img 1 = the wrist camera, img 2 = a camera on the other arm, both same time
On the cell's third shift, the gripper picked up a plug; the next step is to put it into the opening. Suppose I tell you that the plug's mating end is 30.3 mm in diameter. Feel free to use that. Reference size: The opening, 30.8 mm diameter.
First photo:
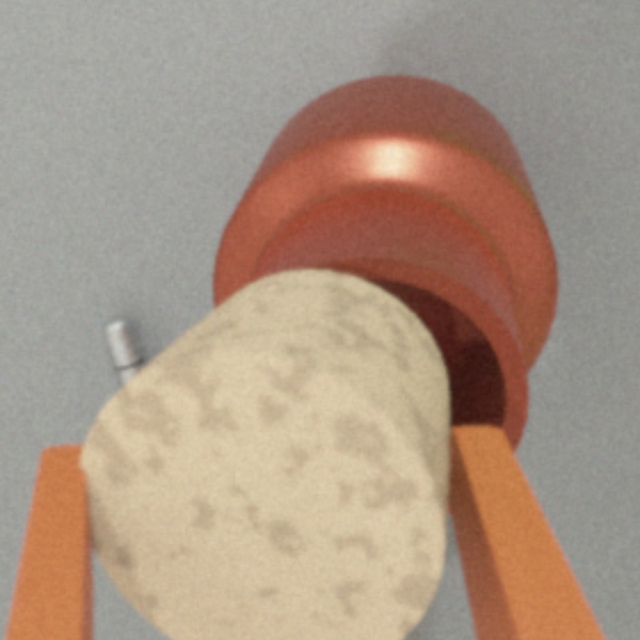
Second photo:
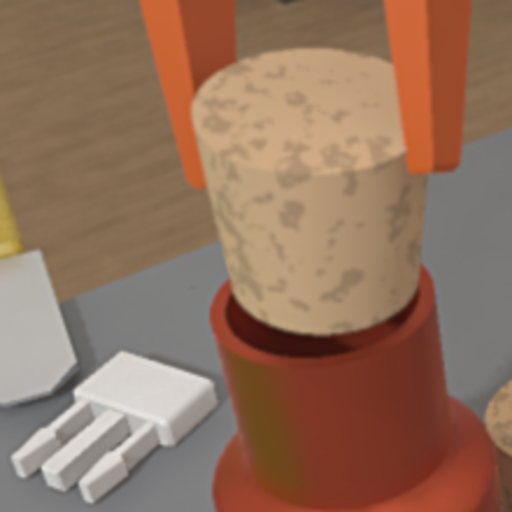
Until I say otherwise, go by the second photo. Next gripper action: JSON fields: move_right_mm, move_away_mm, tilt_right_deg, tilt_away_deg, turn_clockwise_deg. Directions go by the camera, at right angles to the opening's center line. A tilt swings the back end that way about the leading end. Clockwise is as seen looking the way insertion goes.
{"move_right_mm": -1.1, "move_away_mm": 7.6, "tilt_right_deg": -5, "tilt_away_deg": 5, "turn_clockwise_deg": 0}
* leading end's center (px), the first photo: [315, 390]
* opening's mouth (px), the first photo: [367, 400]
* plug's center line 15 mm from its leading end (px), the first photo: [284, 453]
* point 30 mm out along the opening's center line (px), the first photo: [353, 544]
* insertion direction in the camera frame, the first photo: [0.27, -0.40, 0.87]
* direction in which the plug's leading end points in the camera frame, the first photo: [0.38, -0.38, 0.84]
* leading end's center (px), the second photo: [325, 274]
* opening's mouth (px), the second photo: [322, 300]
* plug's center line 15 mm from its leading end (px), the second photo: [319, 189]
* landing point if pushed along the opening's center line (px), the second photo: [335, 325]
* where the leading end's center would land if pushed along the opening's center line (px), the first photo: [322, 355]
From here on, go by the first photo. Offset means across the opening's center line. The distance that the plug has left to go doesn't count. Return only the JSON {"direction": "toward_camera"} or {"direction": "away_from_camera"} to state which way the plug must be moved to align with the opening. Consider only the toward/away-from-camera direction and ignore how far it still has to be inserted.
{"direction": "away_from_camera"}
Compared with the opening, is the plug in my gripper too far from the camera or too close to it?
It's too close to the camera.
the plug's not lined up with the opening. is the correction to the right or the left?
to the right
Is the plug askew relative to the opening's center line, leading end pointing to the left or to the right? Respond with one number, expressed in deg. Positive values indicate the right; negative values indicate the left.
7
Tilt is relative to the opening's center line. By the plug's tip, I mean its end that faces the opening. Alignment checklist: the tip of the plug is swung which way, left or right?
right
